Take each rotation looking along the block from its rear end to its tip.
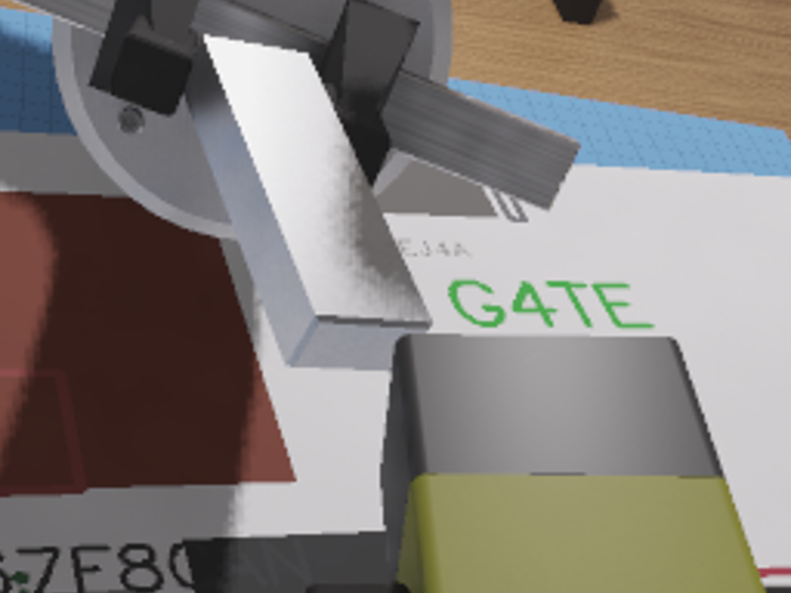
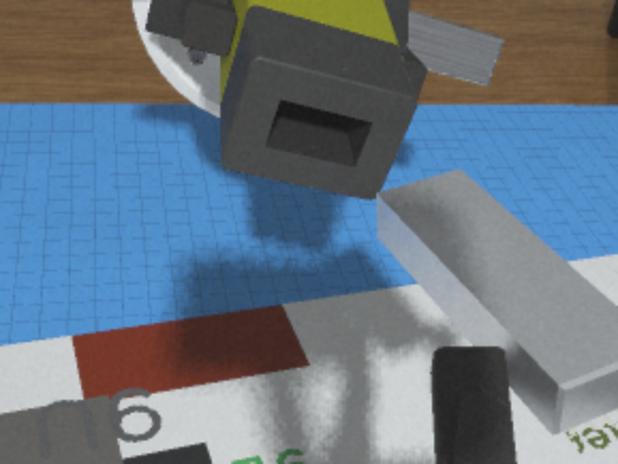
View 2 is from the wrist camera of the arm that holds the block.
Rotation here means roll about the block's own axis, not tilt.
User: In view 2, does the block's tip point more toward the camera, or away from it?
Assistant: Away
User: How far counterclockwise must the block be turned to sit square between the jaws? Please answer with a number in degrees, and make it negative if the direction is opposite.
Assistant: -2.2
